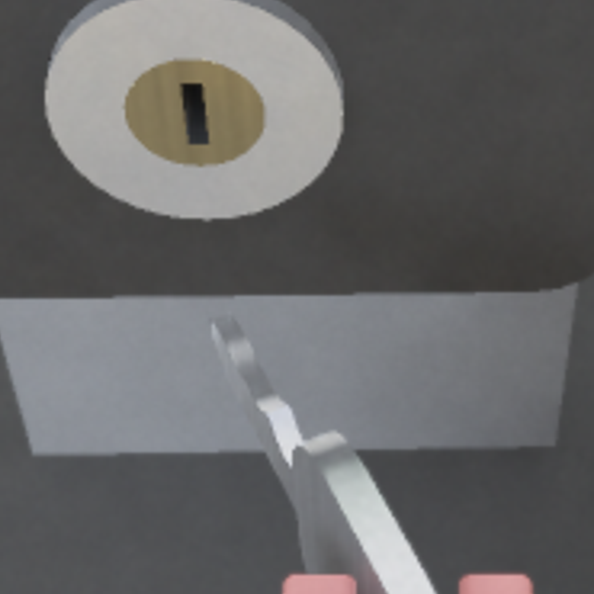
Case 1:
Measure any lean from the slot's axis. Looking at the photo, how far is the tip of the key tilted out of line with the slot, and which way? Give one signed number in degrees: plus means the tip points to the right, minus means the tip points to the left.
-24°
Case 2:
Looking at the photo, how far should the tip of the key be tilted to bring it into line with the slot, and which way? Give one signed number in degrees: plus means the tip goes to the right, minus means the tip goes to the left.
24°
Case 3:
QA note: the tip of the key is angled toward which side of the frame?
Left
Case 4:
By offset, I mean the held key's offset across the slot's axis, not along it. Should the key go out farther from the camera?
Yes
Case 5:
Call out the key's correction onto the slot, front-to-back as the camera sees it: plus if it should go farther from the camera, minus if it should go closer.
+0.8 mm
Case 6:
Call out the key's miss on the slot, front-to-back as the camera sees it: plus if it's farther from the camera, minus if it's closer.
-0.8 mm
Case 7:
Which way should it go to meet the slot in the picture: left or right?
Left
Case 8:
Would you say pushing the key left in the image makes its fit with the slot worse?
No
